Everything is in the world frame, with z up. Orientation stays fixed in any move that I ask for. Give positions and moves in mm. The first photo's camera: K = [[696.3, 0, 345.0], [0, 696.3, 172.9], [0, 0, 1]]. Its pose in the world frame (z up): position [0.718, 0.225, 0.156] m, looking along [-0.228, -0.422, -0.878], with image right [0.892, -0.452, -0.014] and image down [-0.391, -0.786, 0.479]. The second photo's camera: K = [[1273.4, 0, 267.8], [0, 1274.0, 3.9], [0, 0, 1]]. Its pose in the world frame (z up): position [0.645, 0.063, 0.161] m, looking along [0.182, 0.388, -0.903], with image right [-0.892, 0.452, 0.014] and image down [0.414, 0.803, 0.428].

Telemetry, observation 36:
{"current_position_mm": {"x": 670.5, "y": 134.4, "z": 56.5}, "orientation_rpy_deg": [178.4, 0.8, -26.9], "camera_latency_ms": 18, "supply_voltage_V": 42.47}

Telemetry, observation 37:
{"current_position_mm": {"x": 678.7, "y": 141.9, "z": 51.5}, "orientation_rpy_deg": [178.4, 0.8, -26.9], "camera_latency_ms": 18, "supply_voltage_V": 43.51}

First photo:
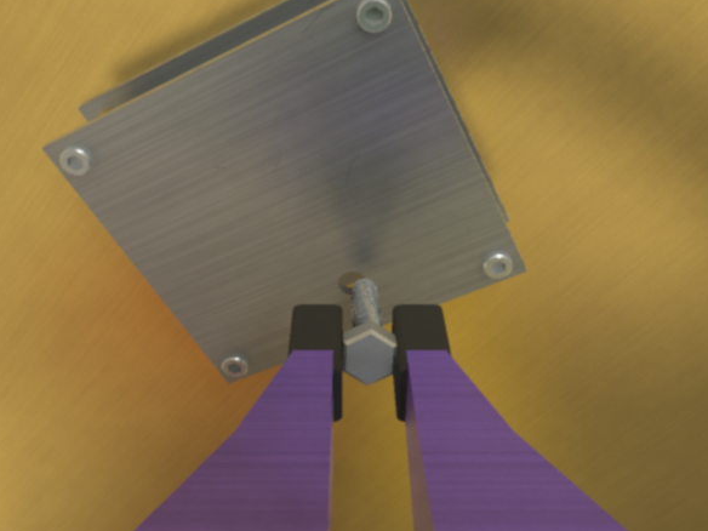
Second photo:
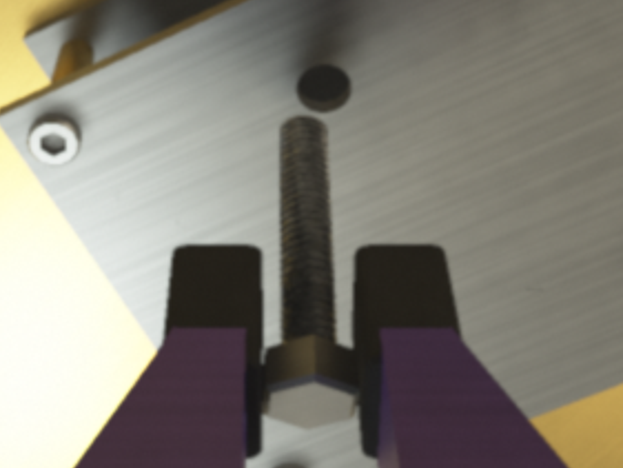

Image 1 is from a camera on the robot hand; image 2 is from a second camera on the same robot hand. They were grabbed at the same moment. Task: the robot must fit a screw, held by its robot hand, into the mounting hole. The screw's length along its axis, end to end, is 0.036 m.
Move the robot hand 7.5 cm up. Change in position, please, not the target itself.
{"x": 0.0, "y": 0.0, "z": 75.0}
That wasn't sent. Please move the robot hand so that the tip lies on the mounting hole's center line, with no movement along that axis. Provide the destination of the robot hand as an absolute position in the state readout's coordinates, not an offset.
{"x": 675.2, "y": 141.0, "z": 51.5}
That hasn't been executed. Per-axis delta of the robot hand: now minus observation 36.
{"x": 8.2, "y": 7.5, "z": -5.0}
